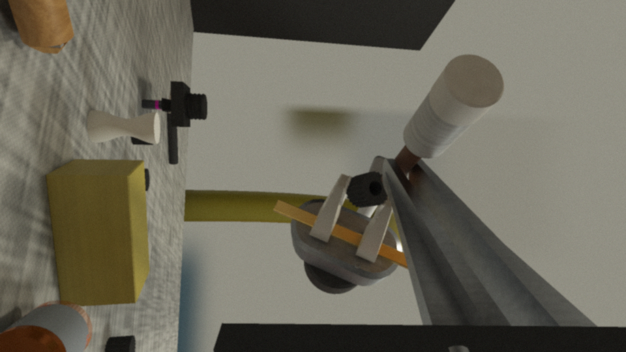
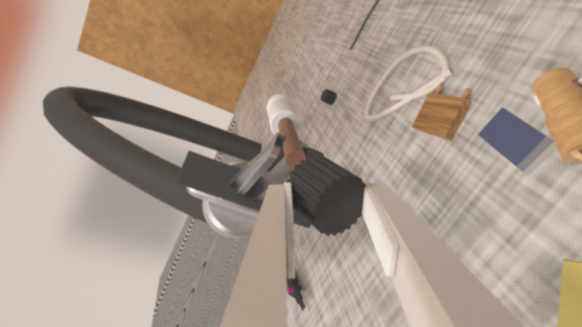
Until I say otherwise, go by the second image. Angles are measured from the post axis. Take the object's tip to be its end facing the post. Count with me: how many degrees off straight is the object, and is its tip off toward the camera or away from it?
7.7 degrees, toward the camera.
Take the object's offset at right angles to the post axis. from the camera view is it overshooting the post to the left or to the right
to the right
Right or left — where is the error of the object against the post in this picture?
Right
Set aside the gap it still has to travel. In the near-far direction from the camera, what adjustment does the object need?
Move it farther from the camera.
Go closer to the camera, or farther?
Farther.
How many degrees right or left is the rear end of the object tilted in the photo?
22.1° right.
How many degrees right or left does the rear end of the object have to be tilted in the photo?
22.1° left.
